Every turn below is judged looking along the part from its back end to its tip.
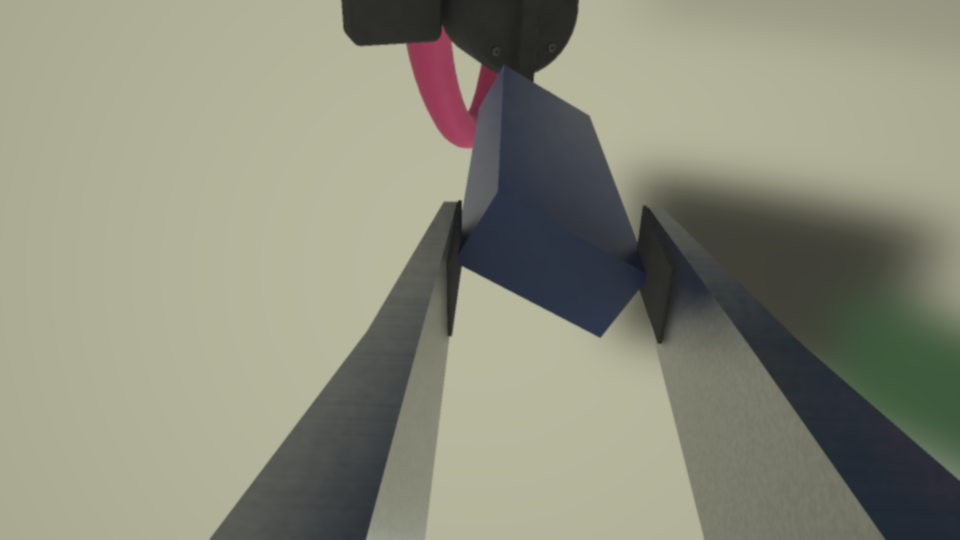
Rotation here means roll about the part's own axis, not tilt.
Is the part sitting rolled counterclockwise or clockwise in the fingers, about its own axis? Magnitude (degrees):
Clockwise, 29 degrees
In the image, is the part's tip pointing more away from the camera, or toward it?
Away
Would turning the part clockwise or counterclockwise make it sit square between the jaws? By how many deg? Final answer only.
Counterclockwise, 29 degrees
